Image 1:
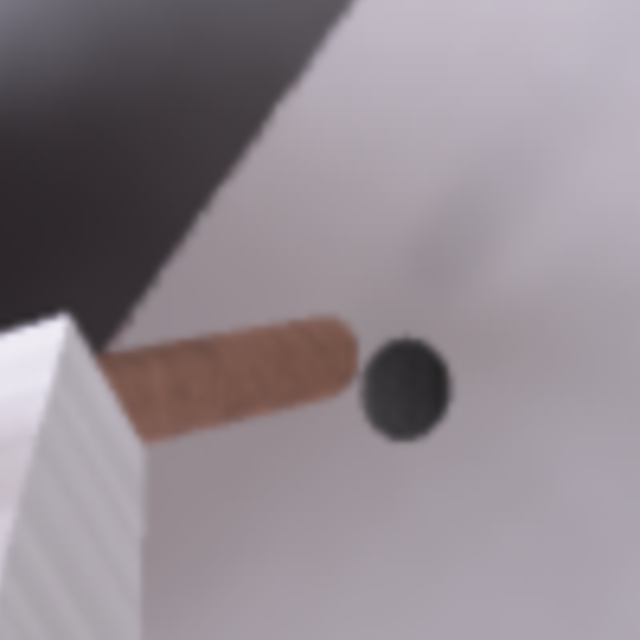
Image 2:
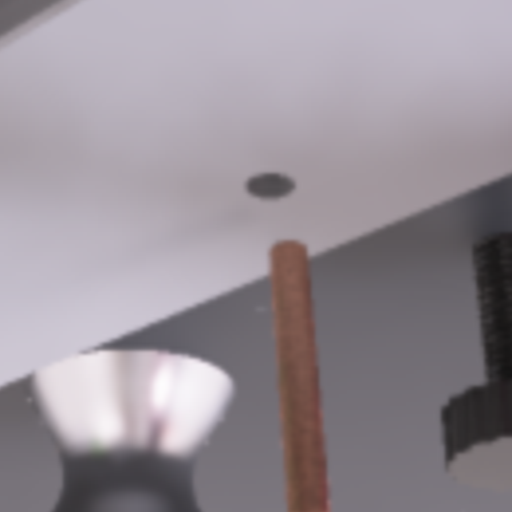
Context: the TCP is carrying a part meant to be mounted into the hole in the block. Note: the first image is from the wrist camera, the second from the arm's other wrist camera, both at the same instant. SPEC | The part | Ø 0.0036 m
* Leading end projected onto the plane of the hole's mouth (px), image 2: (286, 197)
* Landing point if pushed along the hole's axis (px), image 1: (368, 350)
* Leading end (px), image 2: (288, 247)
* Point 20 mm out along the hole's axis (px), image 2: (274, 388)
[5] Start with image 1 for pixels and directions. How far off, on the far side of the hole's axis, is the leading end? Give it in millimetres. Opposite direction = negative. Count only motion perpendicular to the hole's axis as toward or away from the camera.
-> 2
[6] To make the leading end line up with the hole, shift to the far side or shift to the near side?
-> Near side
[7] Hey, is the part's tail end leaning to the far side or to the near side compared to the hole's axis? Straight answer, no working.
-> Far side
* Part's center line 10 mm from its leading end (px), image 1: (230, 376)
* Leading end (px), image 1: (327, 356)
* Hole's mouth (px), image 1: (405, 389)
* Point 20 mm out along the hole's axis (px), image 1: (234, 421)
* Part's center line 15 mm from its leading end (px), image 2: (300, 399)
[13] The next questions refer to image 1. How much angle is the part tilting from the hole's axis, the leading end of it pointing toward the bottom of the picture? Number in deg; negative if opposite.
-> -1.5
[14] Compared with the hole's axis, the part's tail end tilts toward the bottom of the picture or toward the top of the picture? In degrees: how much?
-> 1.5° down
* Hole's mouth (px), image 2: (270, 186)
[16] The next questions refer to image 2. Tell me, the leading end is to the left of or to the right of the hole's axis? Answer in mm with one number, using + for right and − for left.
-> 1
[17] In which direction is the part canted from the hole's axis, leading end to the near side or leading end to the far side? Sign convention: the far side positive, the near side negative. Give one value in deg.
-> 1.2
